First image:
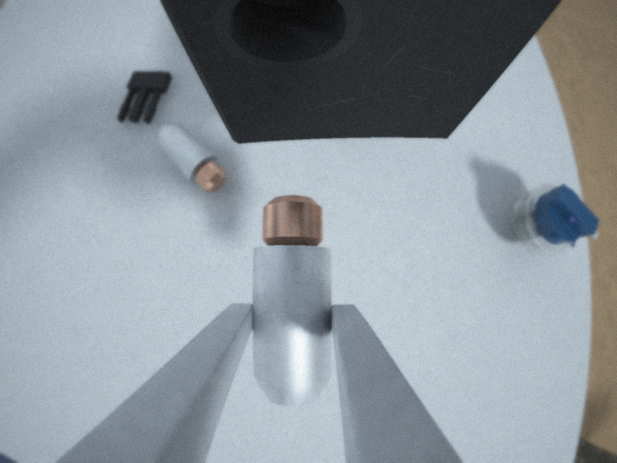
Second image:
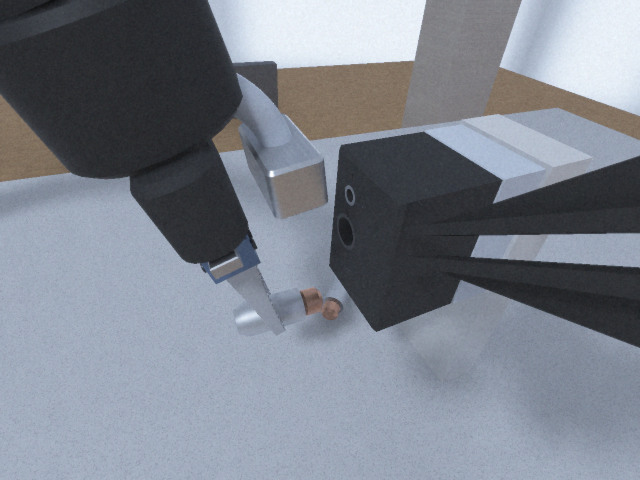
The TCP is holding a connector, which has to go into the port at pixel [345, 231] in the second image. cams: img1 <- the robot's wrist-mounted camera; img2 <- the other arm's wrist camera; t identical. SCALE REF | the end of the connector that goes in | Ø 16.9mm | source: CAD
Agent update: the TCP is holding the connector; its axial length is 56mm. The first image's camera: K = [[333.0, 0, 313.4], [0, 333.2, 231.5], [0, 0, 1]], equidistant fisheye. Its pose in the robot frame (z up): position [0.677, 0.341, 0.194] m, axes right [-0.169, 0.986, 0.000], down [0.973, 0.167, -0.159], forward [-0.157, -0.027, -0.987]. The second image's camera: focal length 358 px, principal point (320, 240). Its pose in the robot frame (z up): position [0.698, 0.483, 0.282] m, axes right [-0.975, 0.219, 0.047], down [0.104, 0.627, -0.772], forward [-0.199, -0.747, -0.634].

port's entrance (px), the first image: (287, 26)
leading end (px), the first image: (293, 200)
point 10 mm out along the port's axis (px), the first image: (288, 79)
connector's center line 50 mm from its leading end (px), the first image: (292, 378)
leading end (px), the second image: (319, 298)
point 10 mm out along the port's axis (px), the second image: (329, 235)
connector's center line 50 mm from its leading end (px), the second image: (244, 319)
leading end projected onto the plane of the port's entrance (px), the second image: (336, 293)
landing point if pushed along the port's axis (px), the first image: (291, 160)
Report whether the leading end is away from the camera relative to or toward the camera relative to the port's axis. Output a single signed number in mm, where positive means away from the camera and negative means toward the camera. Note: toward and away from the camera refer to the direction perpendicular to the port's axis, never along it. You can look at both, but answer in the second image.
42
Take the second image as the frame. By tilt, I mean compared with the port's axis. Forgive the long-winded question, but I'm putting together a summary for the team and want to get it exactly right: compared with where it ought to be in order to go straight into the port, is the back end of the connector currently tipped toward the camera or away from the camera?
Away
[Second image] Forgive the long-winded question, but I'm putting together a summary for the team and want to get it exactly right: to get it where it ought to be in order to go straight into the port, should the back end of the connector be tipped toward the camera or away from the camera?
Toward
